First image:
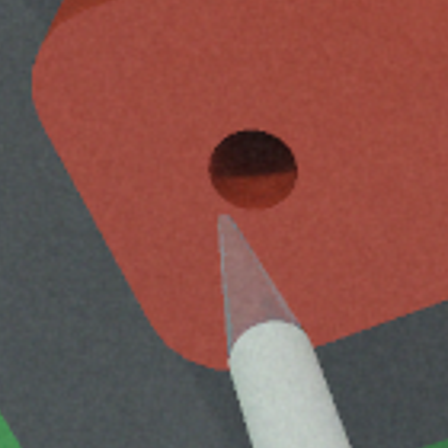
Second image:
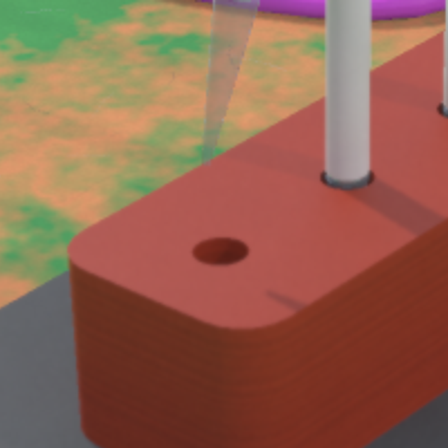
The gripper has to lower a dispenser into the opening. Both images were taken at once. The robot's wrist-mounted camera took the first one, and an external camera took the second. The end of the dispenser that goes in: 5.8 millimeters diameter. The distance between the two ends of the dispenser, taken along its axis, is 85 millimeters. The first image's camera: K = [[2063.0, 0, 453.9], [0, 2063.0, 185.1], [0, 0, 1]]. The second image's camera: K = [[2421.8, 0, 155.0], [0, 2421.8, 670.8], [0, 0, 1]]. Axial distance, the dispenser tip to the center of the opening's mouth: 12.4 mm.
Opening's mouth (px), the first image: (253, 170)
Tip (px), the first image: (224, 220)
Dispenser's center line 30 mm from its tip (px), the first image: (288, 409)
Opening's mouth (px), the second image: (220, 251)
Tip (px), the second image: (205, 163)
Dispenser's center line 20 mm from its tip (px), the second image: (233, 12)
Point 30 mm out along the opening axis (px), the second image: (213, 37)
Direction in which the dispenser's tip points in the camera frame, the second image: [-0.17, 0.83, 0.53]
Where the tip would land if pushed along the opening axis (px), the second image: (208, 248)
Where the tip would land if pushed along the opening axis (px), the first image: (239, 155)
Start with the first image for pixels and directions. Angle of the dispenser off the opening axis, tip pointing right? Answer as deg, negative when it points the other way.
-13
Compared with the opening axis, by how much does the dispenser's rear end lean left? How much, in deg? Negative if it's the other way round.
-13
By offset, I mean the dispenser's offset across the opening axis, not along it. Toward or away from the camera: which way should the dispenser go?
Away from the camera
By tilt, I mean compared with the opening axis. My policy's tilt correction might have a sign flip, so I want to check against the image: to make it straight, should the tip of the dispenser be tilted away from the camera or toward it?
The tip should be tilted toward the camera.
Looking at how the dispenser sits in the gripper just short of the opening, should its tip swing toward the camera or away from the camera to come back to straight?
Its tip should swing 4° toward the camera.
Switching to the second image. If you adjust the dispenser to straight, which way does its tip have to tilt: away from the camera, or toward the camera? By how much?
Away from the camera, 7 degrees
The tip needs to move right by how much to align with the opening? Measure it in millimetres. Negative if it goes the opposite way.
+2
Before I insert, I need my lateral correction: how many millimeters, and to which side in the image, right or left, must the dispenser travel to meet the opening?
2 mm, right
